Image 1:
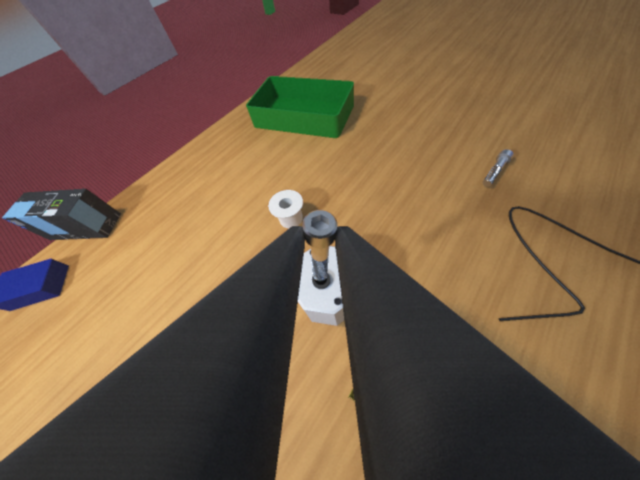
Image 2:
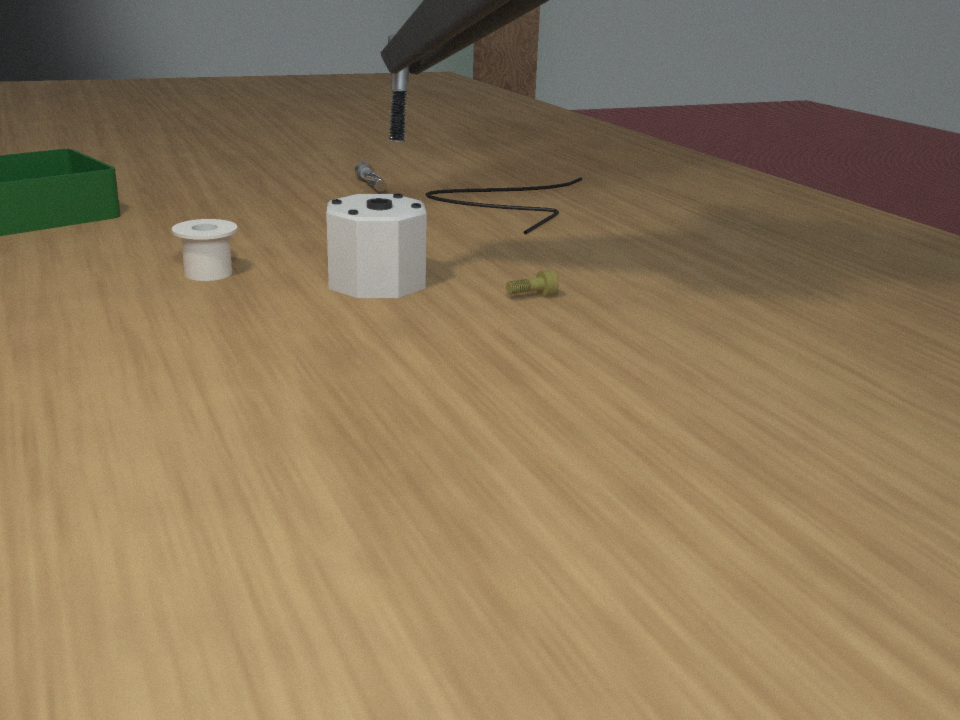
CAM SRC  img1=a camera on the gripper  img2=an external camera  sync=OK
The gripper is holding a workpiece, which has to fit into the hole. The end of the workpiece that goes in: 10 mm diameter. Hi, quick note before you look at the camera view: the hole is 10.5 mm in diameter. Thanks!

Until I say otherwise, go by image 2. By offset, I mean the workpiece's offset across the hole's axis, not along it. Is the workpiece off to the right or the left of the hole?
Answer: It's off to the right.
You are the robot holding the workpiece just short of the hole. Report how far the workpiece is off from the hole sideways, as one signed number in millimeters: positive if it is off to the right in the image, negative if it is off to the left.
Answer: +10 mm
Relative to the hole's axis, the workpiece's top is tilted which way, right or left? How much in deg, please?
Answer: 3° right
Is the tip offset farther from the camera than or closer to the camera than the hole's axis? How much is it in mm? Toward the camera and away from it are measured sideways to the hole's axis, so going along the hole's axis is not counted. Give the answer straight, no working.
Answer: 3 mm closer
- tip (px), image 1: (319, 273)
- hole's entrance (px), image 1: (321, 279)
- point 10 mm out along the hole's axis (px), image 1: (319, 274)
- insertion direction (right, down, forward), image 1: [0.11, 0.50, 0.86]
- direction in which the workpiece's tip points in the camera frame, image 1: [0.00, 0.51, 0.86]
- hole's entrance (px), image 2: (379, 201)
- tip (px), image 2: (396, 140)
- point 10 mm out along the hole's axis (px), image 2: (379, 184)
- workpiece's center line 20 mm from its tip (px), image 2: (398, 105)
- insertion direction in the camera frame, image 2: [-0.03, 0.92, 0.39]
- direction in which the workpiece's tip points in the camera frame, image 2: [-0.08, 0.95, 0.30]
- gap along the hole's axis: 36 mm
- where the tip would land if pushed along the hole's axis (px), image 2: (396, 202)
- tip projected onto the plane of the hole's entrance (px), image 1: (325, 291)
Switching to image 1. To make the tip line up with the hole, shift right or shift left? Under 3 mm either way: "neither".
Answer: neither
